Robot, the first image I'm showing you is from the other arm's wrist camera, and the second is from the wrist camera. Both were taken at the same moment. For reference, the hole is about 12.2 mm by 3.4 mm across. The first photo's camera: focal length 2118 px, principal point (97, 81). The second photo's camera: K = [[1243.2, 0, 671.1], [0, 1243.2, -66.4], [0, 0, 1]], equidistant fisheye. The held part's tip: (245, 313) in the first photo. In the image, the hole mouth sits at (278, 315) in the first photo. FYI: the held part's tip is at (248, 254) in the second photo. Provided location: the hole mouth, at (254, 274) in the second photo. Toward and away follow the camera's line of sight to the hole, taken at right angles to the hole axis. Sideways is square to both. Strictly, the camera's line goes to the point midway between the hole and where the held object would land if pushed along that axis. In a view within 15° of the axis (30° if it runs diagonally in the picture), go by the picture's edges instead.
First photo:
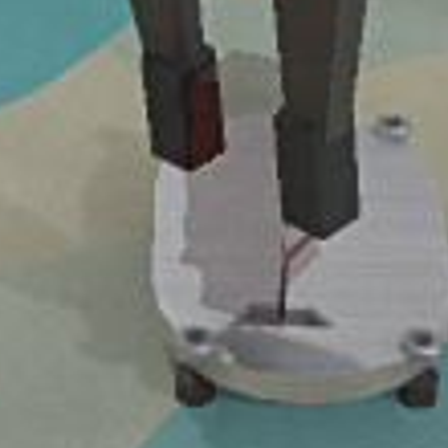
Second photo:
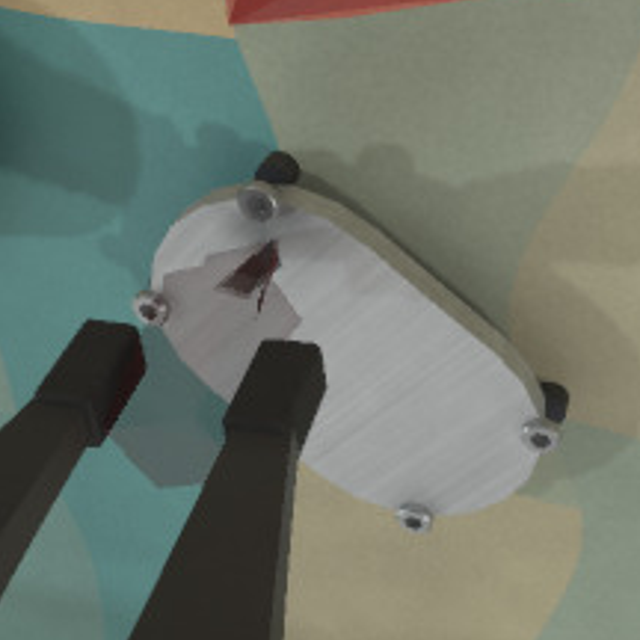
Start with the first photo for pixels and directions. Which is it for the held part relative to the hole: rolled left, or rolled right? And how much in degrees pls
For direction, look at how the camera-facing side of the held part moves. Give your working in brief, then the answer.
Across its leading end, its midline runs from (208, 302) to (284, 324)
Matched to the hole, that would run from (204, 311) to (287, 315)
So it's rolled about 26° left
=> 26° left
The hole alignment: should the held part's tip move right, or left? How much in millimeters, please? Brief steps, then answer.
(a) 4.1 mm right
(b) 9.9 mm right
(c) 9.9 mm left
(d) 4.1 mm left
Leading end at (245, 313), hole at (278, 315)
Gap along the axis ≈ 2.5 mm
Pushed straight in, it lands at (245, 328)
Its miss has a component of 32.9 px left
Scale that way ≈ 8.06 px/mm
Offset = 32.9 / 8.06 = 4.1 mm
=> a
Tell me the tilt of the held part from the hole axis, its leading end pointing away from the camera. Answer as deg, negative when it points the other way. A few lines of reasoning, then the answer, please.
If it were straight, the held part would be seen about 51° from end-on
It's seen about 61° from end-on
Its rear end leans 61 - 51 = 10° away from the camera, so its leading end points towards the camera
=> -10
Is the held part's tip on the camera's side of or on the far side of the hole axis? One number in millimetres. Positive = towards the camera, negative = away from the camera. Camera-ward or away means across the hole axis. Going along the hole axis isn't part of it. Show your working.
The first photo: leading end at (245, 313), hole at (278, 315)
The second photo: leading end at (248, 254), hole at (254, 274)
Let g be the gap along the axis, d the offset away from the first photo's camera, and s the offset to the right in the first photo
s ≈ -4.1 mm
In the first photo it looks 0.1 mm out along the axis: 0.78 g + 0.62 d + 0.01 s = 0.1
In the second photo it looks -1.9 mm across the axis (right is positive): 0.97 d - 0.23 s = -1.9
Solving: g = 2.5 mm, d = -2.9 mm
=> 2.9
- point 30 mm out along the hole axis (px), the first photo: (285, 114)
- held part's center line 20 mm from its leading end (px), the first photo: (256, 166)
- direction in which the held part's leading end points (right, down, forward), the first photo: [-0.04, 0.92, 0.39]
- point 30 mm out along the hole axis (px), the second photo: (160, 426)
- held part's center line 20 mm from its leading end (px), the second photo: (204, 373)
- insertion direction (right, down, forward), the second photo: [0.08, -0.34, 0.94]
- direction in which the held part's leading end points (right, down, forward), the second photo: [0.00, -0.48, 0.88]
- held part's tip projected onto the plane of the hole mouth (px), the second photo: (255, 243)
